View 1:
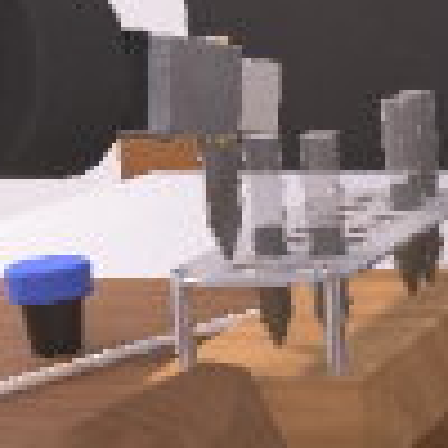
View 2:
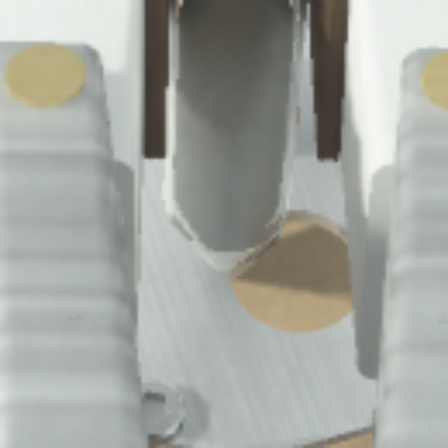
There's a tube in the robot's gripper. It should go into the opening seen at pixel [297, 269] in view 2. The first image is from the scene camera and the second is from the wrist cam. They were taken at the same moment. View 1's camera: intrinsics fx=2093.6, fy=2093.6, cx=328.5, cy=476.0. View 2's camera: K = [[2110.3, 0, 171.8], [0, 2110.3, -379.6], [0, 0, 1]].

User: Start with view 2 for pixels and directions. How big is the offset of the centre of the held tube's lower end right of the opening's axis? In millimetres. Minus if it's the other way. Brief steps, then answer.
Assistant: Leading end at [223, 257], opening at [297, 269]
Gap along the axis ≈ 1.6 mm
Pushed straight in, it lands at [223, 268]
Its miss has a component of 74.0 px left
Scale that way ≈ 12.04 px/mm
Offset = 74.0 / 12.04 = 6.1 mm
Final answer: -6.1
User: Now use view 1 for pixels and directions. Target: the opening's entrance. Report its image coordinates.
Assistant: [247, 267]
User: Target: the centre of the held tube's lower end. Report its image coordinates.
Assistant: [228, 259]
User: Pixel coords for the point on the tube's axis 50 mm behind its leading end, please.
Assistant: [211, 64]
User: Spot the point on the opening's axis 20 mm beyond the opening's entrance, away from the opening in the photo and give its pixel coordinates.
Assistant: [240, 189]
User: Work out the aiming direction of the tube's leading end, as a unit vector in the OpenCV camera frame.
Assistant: [0.07, 0.95, 0.30]
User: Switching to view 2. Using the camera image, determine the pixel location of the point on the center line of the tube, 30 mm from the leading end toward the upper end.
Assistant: [235, 35]
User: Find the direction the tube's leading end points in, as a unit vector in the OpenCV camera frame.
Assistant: [-0.01, 0.75, 0.67]
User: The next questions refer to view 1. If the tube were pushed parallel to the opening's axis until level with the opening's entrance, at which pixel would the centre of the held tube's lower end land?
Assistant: [229, 265]
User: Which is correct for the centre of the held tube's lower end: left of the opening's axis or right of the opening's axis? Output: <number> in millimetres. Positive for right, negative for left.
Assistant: -4.6
